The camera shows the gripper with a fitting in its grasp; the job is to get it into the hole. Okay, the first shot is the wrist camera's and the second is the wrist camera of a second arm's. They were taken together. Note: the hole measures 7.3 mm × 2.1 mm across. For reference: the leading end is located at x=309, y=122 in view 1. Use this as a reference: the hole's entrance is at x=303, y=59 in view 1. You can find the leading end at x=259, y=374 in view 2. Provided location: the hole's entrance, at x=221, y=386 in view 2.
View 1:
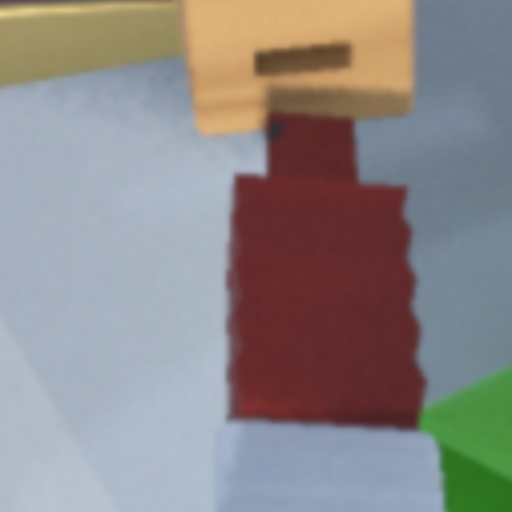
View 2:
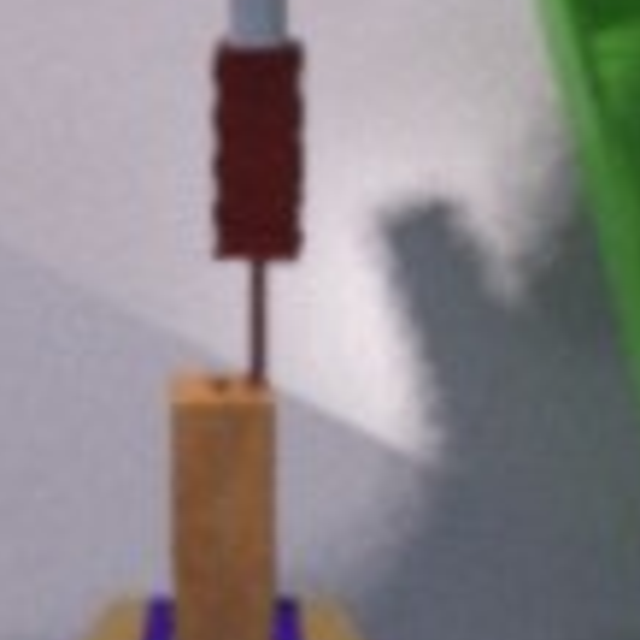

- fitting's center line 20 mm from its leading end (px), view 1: x=317, y=291
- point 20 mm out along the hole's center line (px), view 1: x=343, y=225
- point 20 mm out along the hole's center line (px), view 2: x=220, y=205
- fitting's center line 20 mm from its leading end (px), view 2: x=259, y=195
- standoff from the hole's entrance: 1.3 mm
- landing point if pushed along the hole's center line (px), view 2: x=259, y=385
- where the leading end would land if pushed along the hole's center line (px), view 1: x=307, y=111
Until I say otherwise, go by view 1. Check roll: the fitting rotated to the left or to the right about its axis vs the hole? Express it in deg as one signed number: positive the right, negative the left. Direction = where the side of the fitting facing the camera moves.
+8
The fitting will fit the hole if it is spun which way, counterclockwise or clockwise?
counterclockwise
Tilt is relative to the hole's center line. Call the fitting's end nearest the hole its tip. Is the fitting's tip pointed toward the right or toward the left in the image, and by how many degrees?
Toward the right, 6°
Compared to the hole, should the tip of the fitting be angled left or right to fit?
Left.
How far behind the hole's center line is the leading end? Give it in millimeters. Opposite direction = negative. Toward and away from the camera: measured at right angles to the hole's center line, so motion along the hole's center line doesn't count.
+4.2
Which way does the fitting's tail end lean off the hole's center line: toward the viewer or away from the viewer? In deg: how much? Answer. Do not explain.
1° toward
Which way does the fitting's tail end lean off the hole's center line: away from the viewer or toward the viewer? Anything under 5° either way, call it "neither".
neither
